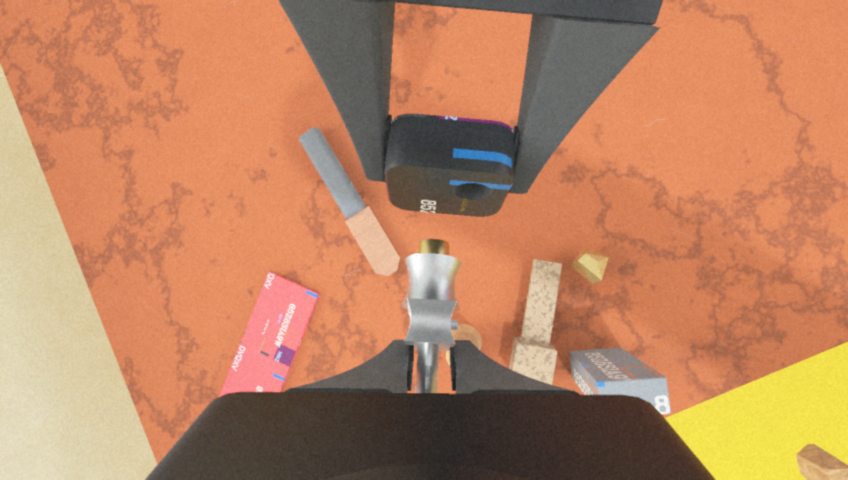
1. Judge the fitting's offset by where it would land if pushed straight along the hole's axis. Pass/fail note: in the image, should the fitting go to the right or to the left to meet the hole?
To the right
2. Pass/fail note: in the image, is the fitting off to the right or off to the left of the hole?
Off to the left
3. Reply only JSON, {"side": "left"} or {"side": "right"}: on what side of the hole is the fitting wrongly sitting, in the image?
{"side": "left"}
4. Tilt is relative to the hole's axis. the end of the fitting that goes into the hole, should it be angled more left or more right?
right
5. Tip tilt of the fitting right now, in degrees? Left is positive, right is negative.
+2°
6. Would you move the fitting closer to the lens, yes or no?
Yes
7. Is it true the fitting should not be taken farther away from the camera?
Yes
